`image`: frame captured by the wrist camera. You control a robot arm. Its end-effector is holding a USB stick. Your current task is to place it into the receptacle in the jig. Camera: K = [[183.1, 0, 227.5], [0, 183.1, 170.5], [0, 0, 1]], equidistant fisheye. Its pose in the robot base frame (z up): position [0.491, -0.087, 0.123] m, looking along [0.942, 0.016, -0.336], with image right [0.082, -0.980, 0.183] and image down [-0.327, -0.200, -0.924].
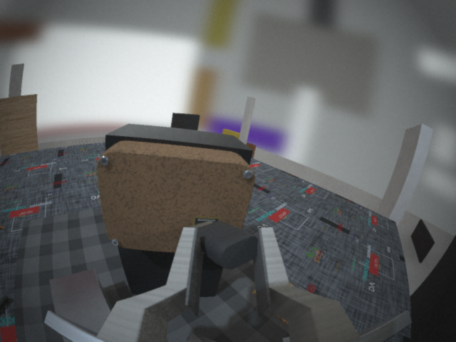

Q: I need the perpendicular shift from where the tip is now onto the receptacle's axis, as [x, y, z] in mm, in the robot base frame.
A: [1.2, -3.8, 0.1]

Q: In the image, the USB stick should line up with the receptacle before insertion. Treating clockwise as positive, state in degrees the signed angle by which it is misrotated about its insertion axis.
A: -12°

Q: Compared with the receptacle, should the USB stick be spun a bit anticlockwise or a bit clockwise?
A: clockwise

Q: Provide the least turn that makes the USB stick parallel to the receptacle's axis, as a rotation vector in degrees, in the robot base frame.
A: [7, -23, -16]

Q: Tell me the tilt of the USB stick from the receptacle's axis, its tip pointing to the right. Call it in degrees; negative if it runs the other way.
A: -21

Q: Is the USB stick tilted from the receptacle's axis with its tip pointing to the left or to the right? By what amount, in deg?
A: 21 deg left

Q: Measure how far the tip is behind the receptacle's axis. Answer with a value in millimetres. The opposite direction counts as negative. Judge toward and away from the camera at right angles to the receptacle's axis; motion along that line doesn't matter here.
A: -0.9

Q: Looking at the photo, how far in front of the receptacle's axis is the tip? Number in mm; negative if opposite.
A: 0.9

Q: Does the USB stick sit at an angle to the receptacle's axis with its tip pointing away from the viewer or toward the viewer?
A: Away

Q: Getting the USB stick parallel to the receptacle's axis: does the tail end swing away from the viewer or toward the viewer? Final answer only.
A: Away
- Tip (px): (200,227)
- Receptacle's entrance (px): (206,222)
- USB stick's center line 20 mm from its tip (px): (219,239)
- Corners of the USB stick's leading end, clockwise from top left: (188,227), (209,220), (211,228), (190,235)
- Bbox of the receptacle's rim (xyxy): [194, 217, 218, 226]
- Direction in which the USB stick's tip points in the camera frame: [-0.52, 0.02, 0.85]
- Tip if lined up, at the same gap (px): (207,227)
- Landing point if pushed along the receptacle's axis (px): (199,222)
